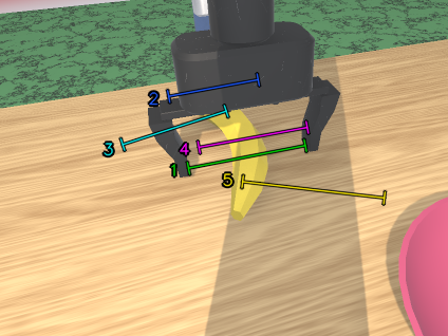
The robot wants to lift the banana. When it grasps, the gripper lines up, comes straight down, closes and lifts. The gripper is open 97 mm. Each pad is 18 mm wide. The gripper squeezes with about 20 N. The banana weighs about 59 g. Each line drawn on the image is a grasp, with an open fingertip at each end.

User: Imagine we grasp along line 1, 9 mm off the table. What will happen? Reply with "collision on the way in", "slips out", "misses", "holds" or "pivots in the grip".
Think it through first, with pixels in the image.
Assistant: Open fingertips: [188, 168] and [305, 145]
Way in: clear.
The fingers overlap it by 15 mm from their tips.
Width at the pads: 30 mm
Once gripped, the pads press on it about 5° from head-on.
Weight: about 59 g
Center of mass: [236, 139], 23 mm horizontally from the middle of where it's gripped
The pads can hold that.
Answer: holds
